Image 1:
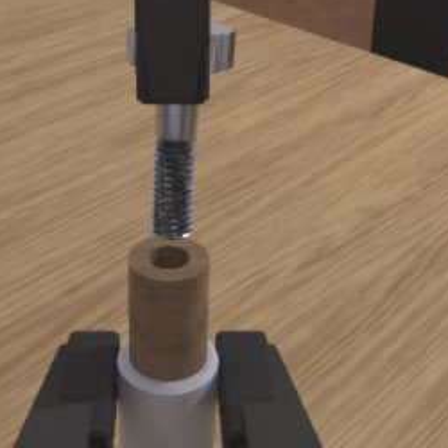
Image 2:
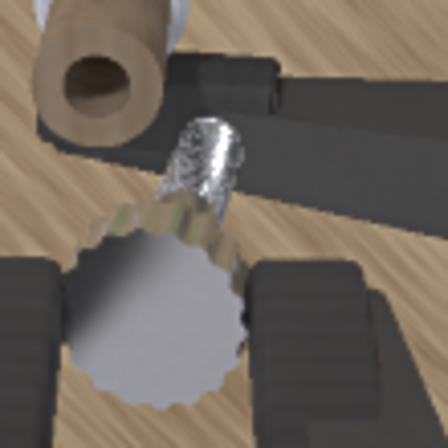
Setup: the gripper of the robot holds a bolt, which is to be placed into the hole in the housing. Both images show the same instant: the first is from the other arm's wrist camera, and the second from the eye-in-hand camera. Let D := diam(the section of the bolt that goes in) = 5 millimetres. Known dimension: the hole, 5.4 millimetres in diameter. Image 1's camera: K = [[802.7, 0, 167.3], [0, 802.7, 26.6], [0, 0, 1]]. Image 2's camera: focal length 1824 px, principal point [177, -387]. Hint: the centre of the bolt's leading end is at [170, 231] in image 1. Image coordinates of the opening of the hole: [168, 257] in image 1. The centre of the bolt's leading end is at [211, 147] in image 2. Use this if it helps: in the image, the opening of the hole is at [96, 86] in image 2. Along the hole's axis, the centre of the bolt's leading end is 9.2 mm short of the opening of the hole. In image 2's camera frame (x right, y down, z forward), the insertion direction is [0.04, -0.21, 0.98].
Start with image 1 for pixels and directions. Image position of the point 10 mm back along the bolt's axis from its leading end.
[175, 147]

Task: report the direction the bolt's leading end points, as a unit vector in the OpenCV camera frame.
[-0.05, 0.99, 0.15]

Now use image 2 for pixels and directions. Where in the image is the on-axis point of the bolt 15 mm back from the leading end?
[174, 248]

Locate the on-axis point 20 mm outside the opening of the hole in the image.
[71, 221]

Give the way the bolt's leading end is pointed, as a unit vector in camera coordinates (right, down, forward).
[0.18, -0.16, 0.97]

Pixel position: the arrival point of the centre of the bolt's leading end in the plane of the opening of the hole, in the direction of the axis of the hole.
[213, 89]

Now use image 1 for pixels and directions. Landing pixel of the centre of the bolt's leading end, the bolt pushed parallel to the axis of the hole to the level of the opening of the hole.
[170, 301]

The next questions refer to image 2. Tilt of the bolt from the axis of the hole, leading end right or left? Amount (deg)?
right, 8 degrees

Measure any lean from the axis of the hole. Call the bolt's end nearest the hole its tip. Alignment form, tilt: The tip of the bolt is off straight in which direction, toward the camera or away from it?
The tip is off straight by 2° away from the camera.

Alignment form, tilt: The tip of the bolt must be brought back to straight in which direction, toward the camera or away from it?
The tip must be brought back 2° toward the camera.

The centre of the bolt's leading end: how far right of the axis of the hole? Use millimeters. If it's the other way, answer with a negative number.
9.2

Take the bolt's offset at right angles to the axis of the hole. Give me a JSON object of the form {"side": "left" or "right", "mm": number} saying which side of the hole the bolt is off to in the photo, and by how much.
{"side": "right", "mm": 9.2}

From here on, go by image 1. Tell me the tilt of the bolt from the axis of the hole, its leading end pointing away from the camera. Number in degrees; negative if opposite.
-8

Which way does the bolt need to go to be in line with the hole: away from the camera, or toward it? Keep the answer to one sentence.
It needs to go away from the camera.
